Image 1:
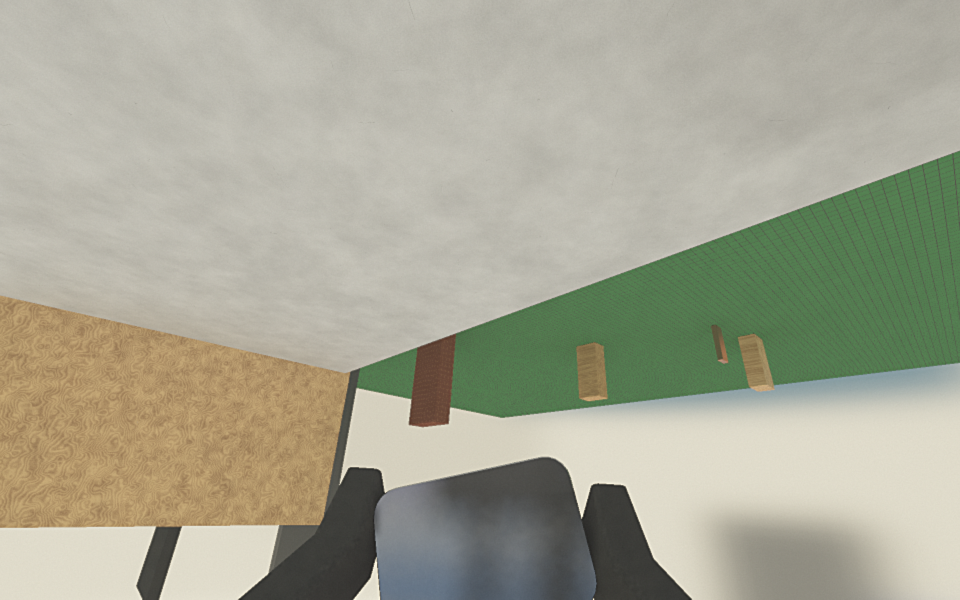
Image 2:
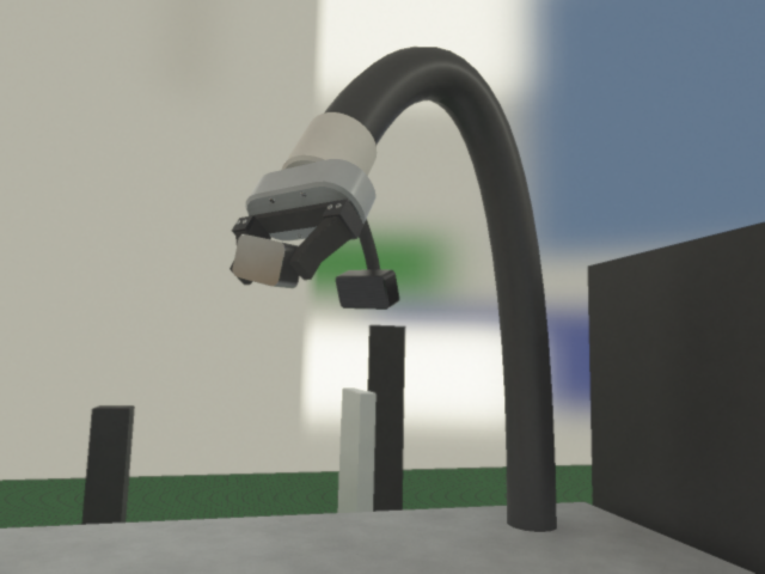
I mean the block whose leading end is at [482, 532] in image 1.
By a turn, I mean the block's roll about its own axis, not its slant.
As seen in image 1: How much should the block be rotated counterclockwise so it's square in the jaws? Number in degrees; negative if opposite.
-15
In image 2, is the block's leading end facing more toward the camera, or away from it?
Toward
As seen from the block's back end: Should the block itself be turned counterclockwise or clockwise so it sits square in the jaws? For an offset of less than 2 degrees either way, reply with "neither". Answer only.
Clockwise
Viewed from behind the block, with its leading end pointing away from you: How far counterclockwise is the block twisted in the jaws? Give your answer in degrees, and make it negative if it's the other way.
15
